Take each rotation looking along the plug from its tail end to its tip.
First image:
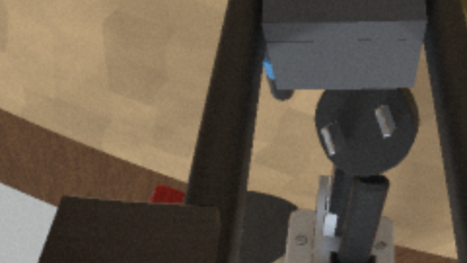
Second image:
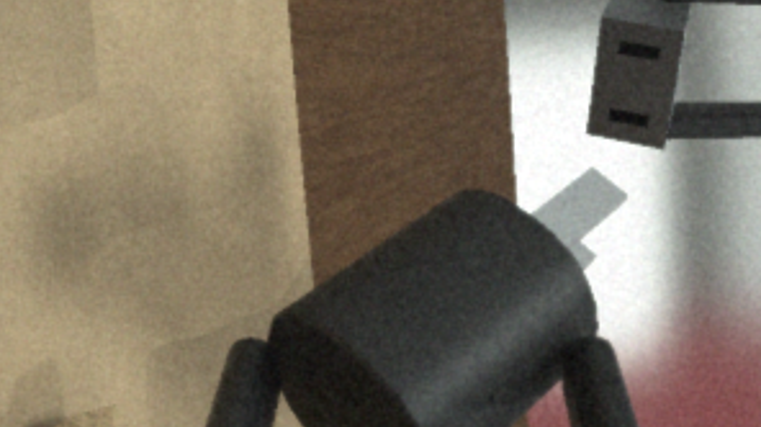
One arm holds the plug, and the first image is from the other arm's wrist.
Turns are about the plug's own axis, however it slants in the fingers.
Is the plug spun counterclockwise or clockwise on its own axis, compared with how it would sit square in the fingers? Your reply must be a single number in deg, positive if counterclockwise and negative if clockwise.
-15.2
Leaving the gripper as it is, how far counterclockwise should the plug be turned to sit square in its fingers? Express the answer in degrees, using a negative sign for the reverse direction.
15.2
